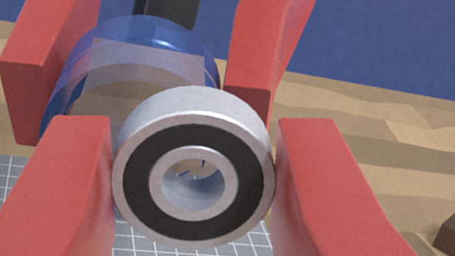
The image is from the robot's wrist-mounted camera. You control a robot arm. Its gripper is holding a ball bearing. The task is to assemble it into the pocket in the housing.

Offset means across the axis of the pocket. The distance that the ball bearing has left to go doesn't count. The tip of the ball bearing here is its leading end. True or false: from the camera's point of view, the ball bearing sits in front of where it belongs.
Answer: True
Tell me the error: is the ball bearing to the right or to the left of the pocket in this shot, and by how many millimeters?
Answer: To the right, 10.9 millimeters
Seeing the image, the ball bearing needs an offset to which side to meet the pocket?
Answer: The left
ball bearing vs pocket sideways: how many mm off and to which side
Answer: 10.9 mm, right
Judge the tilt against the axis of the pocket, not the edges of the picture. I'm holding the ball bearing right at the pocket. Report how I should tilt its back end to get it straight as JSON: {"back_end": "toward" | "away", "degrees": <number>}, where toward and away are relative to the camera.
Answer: {"back_end": "away", "degrees": 2}
